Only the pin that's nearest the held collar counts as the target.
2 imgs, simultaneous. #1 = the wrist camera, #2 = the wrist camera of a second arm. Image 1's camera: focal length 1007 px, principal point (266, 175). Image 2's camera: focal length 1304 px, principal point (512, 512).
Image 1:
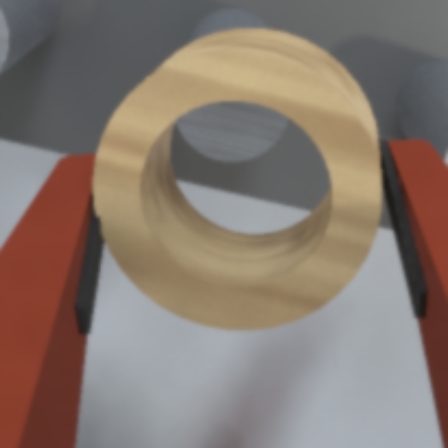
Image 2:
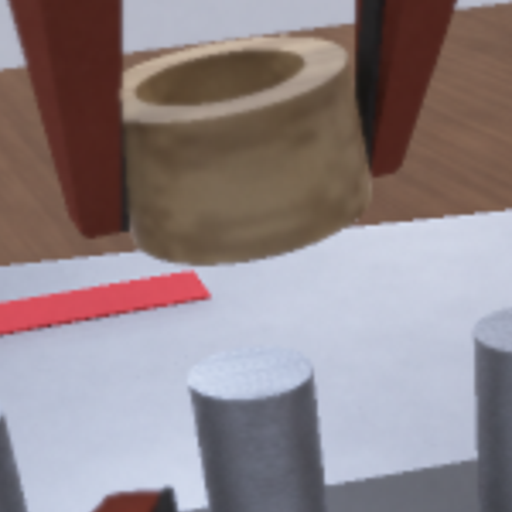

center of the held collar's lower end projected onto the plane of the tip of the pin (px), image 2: (273, 370)
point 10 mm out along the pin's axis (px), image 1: (231, 117)
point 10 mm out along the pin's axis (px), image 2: (243, 316)
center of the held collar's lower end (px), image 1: (252, 154)
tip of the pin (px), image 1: (231, 104)
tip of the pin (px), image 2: (250, 371)
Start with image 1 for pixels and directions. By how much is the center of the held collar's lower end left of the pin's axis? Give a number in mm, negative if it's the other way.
-3
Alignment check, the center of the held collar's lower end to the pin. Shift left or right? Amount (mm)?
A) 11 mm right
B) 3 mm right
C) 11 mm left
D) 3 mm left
D
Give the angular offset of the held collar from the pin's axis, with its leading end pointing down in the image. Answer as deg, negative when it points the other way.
-0.1
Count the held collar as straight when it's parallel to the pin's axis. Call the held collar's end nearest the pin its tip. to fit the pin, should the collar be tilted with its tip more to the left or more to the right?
left
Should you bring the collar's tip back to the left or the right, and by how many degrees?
The left, 7.1°
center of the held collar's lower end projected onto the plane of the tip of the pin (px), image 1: (250, 114)
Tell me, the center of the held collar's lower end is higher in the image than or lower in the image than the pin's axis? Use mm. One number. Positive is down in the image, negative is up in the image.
2
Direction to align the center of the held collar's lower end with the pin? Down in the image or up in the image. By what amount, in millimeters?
2 mm up
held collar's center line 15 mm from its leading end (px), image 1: (241, 182)
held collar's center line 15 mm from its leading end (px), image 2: (231, 120)
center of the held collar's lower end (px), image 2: (253, 213)
